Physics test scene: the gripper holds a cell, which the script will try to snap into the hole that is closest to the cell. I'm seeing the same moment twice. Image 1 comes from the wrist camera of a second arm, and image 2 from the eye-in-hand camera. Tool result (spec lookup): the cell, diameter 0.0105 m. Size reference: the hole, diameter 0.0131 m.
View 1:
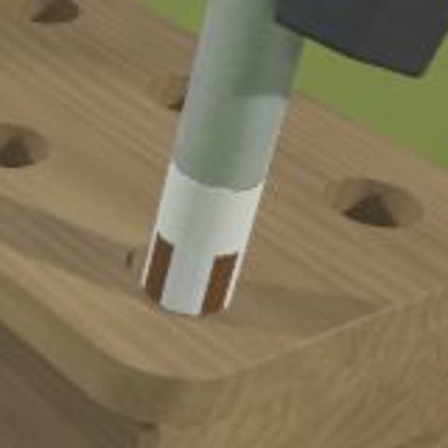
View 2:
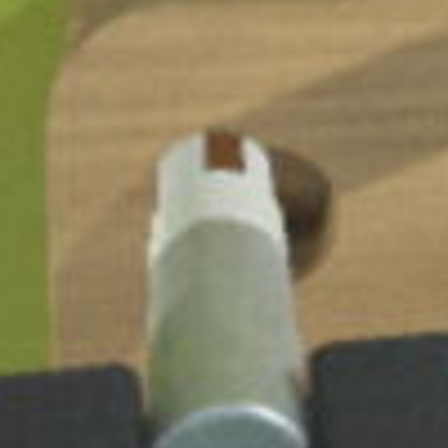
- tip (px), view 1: [185, 292]
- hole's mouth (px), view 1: [179, 269]
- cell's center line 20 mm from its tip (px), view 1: [224, 144]
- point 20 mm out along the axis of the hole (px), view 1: [216, 123]
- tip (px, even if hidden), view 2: [214, 188]
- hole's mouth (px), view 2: [264, 220]
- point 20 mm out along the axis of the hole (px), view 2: [278, 334]
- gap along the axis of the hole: 0 mm
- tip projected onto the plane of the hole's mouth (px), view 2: [214, 187]
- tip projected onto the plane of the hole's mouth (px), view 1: [185, 293]
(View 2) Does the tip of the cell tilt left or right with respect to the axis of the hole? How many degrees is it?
0.2 degrees right
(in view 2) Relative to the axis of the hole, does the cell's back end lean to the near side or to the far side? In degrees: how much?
0.3 degrees to the far side
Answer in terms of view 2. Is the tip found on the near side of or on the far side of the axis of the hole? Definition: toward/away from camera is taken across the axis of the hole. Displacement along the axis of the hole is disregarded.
near side
